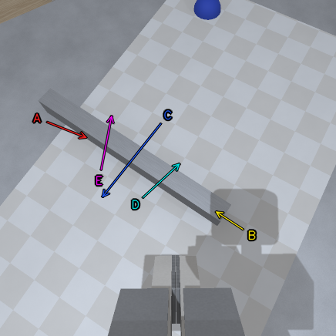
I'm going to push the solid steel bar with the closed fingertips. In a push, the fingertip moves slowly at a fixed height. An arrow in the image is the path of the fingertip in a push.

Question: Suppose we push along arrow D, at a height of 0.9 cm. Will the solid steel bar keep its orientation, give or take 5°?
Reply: No.
